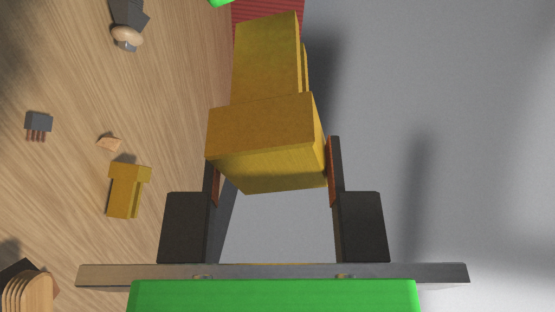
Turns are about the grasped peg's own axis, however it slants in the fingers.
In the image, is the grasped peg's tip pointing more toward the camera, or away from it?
Away

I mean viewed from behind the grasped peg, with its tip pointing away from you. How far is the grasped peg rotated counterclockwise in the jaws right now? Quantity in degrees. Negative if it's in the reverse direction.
+16

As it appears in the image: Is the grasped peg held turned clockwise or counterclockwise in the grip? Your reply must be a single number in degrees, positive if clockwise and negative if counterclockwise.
-16

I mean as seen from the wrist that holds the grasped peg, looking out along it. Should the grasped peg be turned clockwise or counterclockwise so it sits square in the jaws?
Clockwise
